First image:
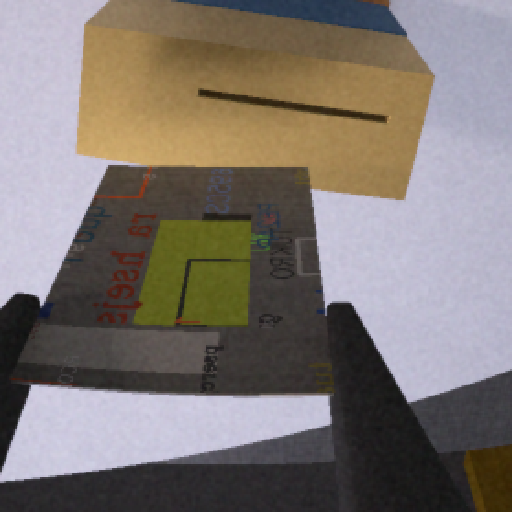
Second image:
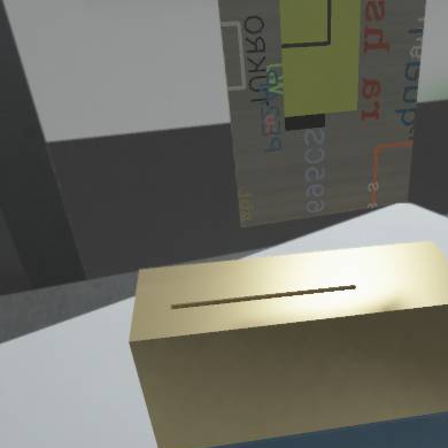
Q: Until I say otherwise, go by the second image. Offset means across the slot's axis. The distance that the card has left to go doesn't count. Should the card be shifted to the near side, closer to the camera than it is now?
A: Yes
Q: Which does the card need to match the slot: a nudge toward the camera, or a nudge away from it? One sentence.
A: It needs a nudge toward the camera.
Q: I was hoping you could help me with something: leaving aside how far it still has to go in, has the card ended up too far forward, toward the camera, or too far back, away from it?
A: back
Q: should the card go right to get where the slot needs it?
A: no
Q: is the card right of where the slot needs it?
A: yes
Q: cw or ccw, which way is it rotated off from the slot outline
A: ccw
